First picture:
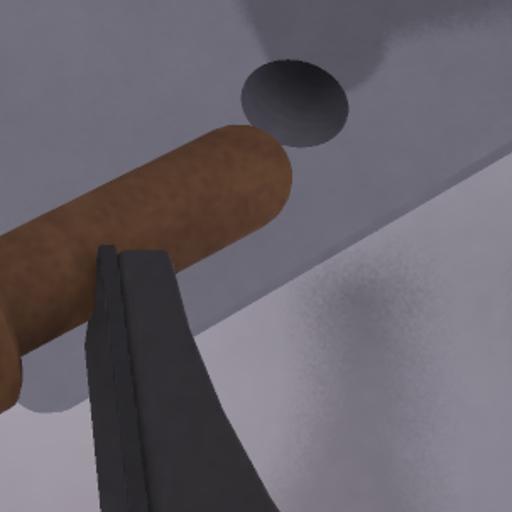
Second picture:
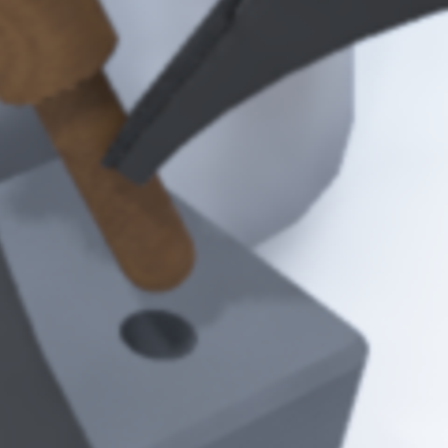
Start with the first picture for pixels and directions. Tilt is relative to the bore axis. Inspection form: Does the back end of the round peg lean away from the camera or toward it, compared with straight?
The back end leans 5° away from the camera.
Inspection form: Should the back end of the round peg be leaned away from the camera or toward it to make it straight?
The back end should be leaned 5° toward the camera.
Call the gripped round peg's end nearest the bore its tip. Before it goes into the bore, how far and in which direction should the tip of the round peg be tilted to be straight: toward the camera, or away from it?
5° away from the camera
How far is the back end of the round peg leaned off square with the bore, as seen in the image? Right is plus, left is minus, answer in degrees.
-32°
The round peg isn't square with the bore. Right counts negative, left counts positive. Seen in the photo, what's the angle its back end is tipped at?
32°
